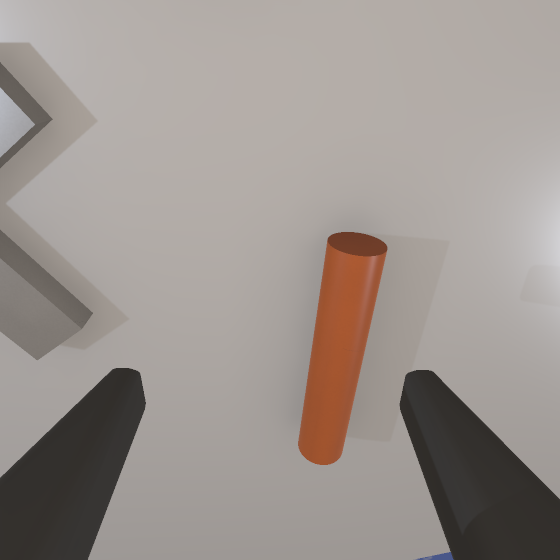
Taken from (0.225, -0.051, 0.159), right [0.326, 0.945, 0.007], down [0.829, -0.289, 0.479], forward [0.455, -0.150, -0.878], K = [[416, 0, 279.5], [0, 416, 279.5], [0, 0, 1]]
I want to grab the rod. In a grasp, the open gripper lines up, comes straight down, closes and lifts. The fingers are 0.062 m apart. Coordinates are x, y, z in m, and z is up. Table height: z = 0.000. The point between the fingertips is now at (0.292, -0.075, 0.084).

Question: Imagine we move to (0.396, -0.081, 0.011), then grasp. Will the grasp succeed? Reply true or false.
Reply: true

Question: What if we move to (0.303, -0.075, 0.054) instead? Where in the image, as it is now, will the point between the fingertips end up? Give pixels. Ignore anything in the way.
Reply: (285, 346)

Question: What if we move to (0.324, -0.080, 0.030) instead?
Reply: (290, 352)

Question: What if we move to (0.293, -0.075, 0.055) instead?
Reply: (275, 322)

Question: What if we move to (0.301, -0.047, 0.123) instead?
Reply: (462, 558)

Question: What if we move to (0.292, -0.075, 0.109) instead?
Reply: (272, 483)

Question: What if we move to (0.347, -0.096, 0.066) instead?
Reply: (271, 480)

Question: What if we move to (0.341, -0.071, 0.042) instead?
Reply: (328, 398)
